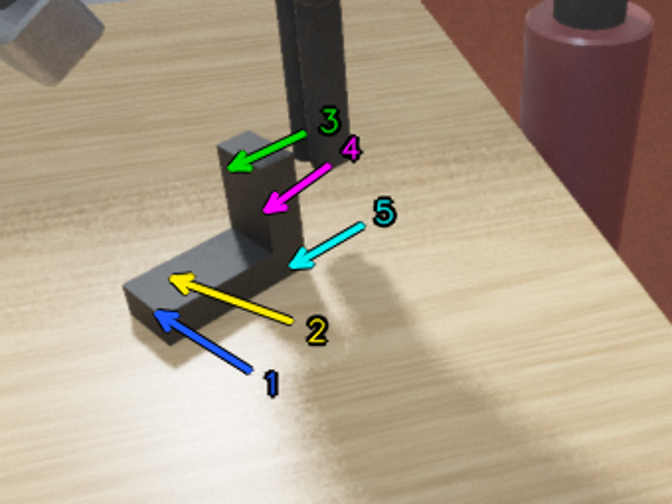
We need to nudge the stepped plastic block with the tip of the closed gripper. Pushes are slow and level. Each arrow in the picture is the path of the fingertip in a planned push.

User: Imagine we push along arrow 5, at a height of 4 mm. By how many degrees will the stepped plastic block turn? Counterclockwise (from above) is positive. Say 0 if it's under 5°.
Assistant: -9

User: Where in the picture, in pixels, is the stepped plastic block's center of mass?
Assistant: [234, 243]

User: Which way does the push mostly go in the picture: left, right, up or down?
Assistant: left

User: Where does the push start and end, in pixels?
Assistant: From [361, 225] to [293, 265]
